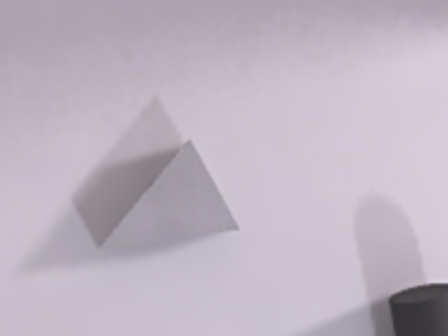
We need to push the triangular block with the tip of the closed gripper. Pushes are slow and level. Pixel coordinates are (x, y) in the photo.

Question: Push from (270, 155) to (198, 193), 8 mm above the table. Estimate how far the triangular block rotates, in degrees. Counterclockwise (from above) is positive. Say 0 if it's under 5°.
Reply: 0
